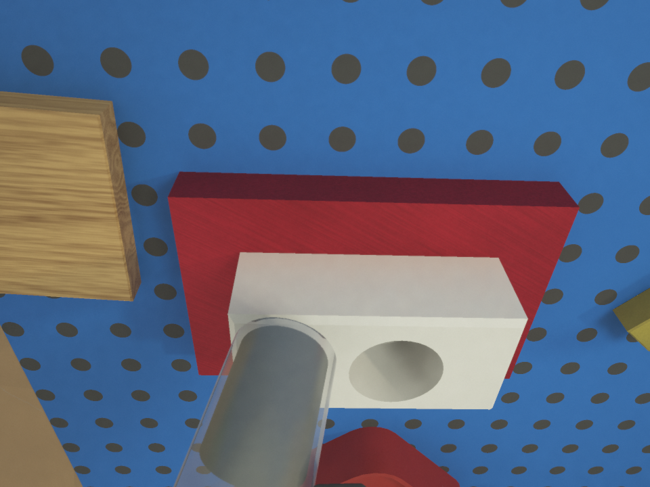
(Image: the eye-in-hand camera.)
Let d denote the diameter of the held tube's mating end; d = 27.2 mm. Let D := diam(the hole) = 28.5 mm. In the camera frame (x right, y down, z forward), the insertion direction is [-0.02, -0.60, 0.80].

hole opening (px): [396, 373]
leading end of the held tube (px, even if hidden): [285, 352]
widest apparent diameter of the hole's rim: 95 px
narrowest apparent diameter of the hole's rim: 60 px
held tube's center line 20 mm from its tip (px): [265, 419]
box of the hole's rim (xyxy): [348, 340, 443, 401]
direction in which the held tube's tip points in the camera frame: [0.16, -0.59, 0.79]
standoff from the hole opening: 10 mm
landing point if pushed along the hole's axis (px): [286, 324]
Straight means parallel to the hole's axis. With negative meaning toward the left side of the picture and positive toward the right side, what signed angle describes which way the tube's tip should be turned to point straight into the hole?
-10°
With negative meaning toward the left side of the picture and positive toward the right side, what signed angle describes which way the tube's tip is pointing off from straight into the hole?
+10°
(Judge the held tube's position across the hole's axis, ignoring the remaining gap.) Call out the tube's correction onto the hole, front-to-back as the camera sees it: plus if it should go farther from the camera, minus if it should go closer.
+23 mm
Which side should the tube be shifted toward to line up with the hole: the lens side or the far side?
the far side
